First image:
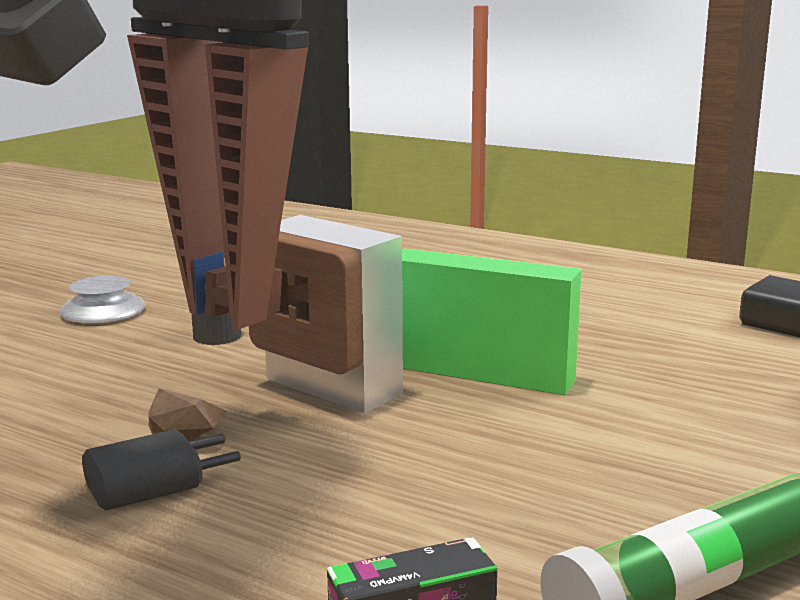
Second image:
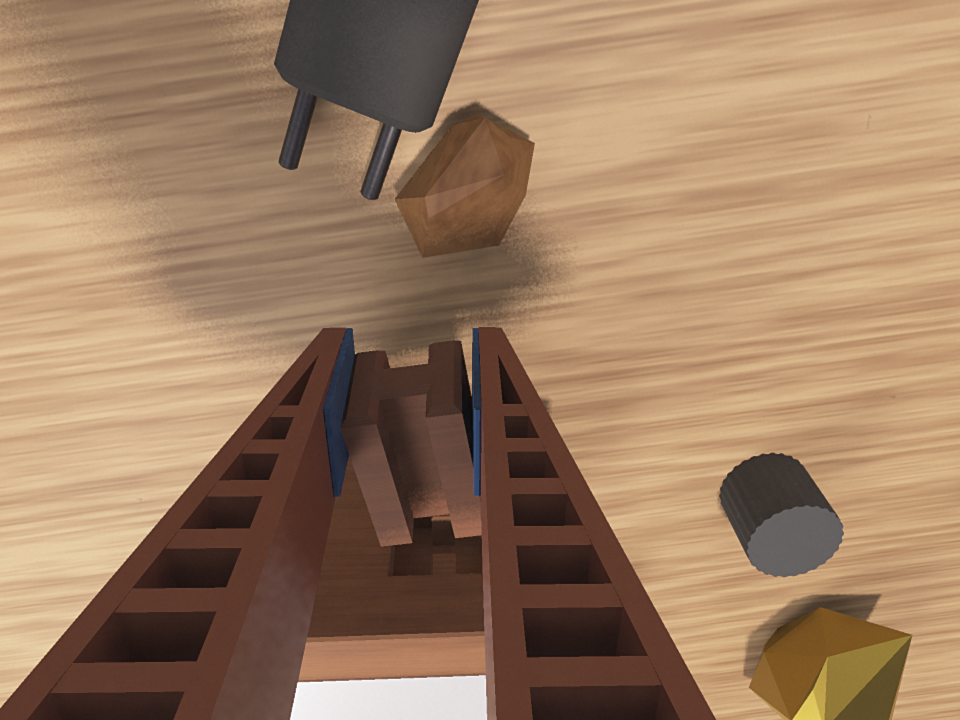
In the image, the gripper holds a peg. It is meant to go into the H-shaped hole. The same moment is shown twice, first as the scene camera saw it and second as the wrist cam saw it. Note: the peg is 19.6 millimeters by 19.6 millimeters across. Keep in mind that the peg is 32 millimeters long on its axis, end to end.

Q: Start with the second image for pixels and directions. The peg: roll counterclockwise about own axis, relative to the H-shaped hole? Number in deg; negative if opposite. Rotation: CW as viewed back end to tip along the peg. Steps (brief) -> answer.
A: Across its tip, its midline runs from (392, 509) to (479, 499)
Matched to the H-shaped hole, that would run from (392, 510) to (479, 498)
So it's rolled about 2° clockwise
Answer: -2

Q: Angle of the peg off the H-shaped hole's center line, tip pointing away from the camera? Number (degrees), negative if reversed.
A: +7

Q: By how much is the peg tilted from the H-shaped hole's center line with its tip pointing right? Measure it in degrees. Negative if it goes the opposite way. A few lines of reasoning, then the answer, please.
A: Tip at (435, 504)
30 mm back along its center line: (405, 385)
If it were straight, that would be at (431, 371)
The difference has a component of 26.9 px left
At about 5.86 px/mm, that's 26.9 / 5.86 = 4.6 mm
Its back end leans asin(4.6 / 30) = 9° that way, so its tip points right
Answer: +9

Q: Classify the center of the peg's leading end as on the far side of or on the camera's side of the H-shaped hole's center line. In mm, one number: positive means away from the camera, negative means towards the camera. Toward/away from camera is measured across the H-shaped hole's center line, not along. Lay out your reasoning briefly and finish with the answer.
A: The second image: tip at (435, 504), H-shaped hole at (443, 534)
The first image: tip at (265, 285), H-shaped hole at (291, 296)
Let g be the gap along the axis, d the offset away from the second image's camera, and s the offset to the right in the second image
s ≈ -1.3 mm
In the second image it looks 5.8 mm out along the axis: 0.72 g + 0.69 d = 5.8
In the first image it looks -8.6 mm across the axis (down is positive): 0.91 d - 0.41 s = -8.6
Solving: g = 17.7 mm, d = -10.0 mm
Answer: -10.0
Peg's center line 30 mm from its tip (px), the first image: (223, 296)
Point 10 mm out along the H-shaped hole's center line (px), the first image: (276, 301)
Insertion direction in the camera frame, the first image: [0.63, -0.26, 0.73]
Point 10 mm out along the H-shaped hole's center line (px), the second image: (442, 499)
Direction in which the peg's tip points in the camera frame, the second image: [0.14, 0.79, 0.60]
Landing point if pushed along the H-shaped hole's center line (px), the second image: (437, 569)
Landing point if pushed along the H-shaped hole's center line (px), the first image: (292, 276)
